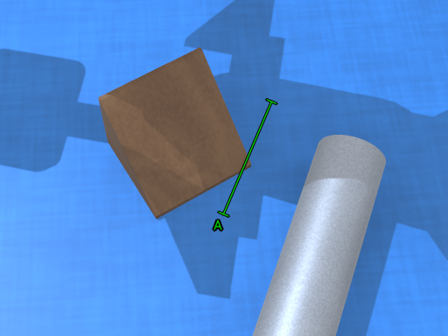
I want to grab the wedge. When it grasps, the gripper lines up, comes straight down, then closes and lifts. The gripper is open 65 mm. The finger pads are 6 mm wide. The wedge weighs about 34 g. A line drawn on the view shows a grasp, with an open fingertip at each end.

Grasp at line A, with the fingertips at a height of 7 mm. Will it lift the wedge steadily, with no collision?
No
